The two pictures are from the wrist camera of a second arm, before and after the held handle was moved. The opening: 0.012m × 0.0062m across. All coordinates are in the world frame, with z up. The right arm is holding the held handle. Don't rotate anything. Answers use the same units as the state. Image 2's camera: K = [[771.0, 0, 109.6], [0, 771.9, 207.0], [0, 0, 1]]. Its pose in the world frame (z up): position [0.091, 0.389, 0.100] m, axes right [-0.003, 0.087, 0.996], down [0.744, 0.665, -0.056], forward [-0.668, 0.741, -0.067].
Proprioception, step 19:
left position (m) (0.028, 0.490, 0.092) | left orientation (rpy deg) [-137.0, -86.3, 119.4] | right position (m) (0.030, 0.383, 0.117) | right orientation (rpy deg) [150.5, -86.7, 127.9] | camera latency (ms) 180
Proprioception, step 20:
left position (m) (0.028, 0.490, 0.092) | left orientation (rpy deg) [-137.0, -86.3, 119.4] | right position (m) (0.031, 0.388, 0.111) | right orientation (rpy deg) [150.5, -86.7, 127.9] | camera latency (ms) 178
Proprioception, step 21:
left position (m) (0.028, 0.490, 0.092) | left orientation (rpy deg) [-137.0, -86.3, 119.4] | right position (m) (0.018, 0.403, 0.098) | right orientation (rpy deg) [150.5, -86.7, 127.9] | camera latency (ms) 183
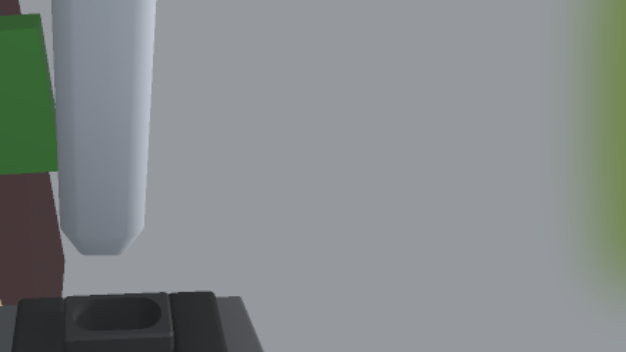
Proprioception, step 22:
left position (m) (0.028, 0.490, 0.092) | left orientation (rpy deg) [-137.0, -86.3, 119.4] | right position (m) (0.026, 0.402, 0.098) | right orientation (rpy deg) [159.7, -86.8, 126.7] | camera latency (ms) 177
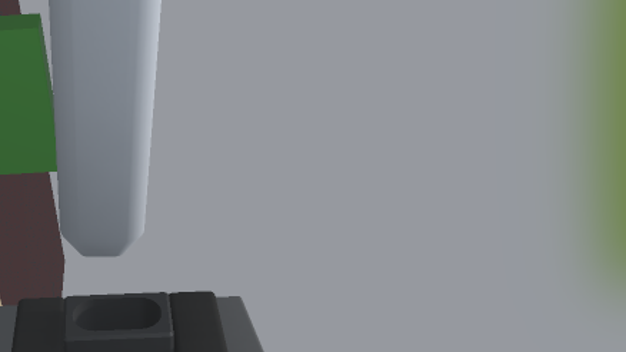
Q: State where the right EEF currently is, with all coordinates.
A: (0.026, 0.402, 0.098)

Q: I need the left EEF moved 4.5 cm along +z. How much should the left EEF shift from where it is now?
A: (0.000, 0.000, 0.045)
